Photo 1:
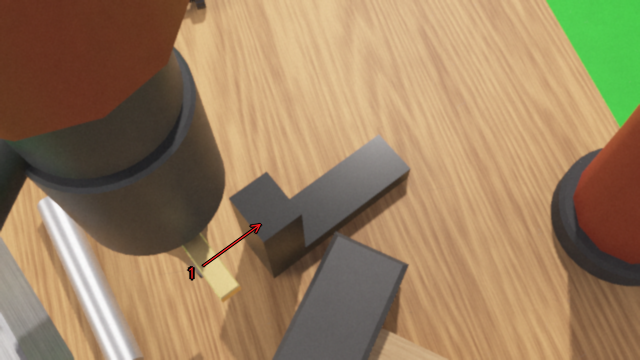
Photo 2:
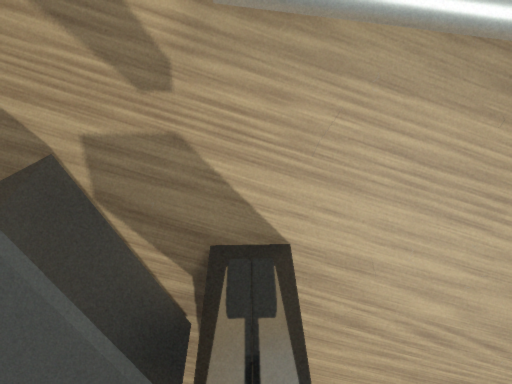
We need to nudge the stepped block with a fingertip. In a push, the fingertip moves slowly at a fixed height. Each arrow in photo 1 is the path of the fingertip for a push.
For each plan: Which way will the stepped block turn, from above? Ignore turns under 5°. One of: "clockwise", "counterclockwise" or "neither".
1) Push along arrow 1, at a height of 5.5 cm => neither
